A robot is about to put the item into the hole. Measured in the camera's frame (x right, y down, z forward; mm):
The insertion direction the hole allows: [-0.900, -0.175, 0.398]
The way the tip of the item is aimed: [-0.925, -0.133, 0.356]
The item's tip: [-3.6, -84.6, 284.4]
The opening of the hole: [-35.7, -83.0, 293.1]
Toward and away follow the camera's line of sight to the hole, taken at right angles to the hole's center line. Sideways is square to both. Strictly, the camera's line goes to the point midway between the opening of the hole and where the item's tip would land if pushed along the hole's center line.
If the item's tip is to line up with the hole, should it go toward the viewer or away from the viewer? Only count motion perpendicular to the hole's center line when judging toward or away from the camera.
toward

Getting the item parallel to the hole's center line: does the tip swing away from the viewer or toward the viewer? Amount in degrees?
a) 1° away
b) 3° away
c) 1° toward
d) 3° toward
b

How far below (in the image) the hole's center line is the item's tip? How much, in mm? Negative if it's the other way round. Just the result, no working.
-6.0

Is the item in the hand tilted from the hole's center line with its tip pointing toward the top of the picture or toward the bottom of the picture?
down
